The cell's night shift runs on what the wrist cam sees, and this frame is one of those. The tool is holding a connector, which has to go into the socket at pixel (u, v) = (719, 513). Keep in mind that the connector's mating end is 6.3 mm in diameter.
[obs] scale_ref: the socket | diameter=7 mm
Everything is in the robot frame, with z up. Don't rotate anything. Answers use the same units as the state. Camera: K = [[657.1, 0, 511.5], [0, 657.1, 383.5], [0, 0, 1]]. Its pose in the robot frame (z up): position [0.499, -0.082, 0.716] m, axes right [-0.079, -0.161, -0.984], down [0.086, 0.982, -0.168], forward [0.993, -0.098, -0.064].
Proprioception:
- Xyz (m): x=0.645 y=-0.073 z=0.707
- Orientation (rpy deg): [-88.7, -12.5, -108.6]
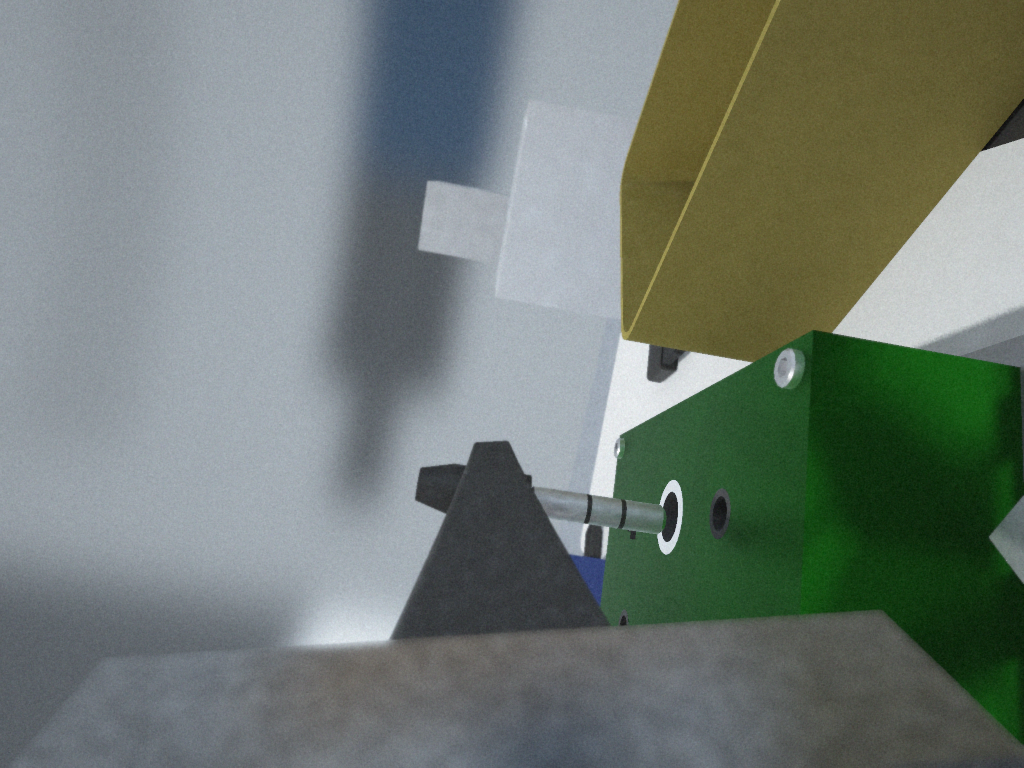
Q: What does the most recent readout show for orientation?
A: [-88.7, -12.5, -108.6]
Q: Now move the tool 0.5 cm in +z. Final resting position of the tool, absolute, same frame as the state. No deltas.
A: x=0.645 y=-0.073 z=0.712
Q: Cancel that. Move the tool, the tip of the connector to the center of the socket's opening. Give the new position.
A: x=0.634 y=-0.077 z=0.699
